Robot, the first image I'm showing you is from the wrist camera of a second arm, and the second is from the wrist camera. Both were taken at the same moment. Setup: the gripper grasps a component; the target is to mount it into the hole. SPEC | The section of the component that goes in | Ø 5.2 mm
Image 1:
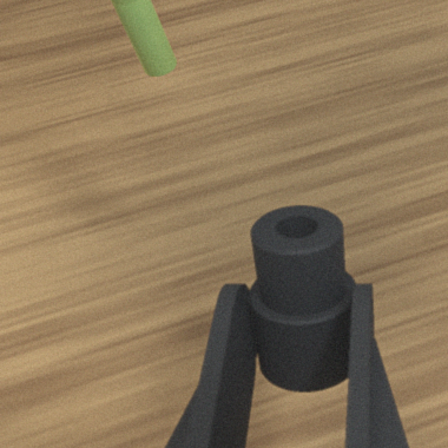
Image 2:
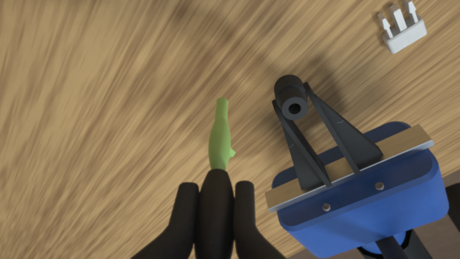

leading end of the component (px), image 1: [161, 67]
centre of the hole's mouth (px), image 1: [296, 226]
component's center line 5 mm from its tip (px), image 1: [148, 38]
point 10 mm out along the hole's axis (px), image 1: [290, 159]
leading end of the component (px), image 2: [221, 101]
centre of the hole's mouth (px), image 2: [294, 108]
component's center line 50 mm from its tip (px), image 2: [215, 211]
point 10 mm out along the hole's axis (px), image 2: [297, 119]
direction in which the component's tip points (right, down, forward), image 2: [0.02, -0.74, 0.67]
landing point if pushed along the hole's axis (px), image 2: [223, 89]
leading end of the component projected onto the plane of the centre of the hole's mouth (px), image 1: [176, 143]
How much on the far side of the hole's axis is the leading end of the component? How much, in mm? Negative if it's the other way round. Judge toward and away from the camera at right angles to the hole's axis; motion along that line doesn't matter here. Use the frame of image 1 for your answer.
30.8
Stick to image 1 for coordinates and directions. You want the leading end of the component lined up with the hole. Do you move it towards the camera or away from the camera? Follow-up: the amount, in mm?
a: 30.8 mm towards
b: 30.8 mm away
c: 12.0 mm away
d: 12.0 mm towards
a
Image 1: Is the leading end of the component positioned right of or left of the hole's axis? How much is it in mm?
left, 15.6 mm
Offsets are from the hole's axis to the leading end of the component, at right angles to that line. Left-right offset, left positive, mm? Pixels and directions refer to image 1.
15.6 mm
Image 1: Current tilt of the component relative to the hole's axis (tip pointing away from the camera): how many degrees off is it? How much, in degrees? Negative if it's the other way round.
12
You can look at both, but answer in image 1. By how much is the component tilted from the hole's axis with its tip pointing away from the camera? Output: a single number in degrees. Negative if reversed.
12
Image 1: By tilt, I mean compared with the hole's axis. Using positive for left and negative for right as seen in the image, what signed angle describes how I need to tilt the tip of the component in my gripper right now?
11°
